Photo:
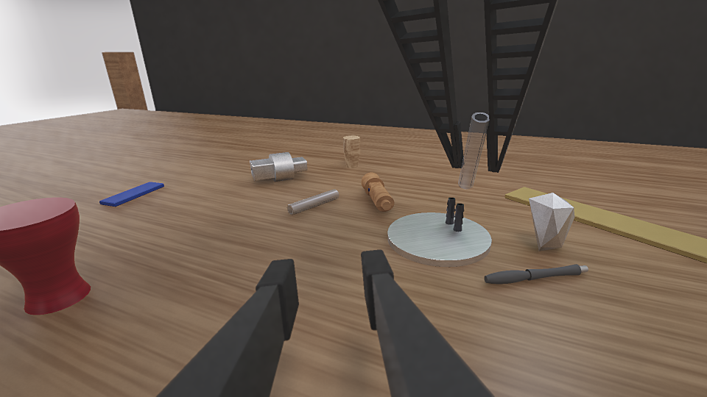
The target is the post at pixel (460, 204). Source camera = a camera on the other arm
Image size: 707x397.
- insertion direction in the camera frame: [0.01, 0.92, 0.39]
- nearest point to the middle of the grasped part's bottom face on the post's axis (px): [463, 175]

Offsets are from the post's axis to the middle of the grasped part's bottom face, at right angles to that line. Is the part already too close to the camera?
Yes

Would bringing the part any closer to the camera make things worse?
Yes
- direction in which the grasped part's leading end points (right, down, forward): [0.06, 0.67, 0.74]

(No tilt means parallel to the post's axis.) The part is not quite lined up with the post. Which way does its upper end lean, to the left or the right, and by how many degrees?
To the right, 5°

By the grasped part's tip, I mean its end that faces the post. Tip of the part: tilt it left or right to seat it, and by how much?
Right by 5°
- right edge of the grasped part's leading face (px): [473, 185]
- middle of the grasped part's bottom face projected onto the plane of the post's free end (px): [462, 214]
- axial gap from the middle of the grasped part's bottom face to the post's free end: 0.022 m
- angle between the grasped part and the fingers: 14 degrees

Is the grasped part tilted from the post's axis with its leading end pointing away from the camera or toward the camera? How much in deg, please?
away, 25 degrees

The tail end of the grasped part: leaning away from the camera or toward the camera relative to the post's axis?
toward
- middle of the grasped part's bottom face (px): [465, 184]
